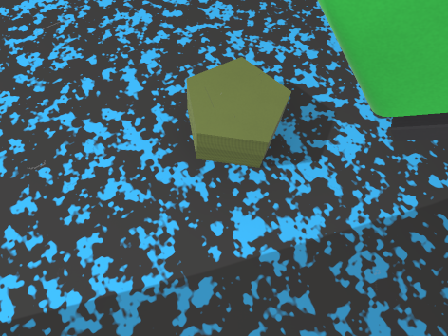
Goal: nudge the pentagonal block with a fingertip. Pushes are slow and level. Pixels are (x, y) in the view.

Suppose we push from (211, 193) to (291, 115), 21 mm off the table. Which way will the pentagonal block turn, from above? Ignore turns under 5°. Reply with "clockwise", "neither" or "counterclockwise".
counterclockwise
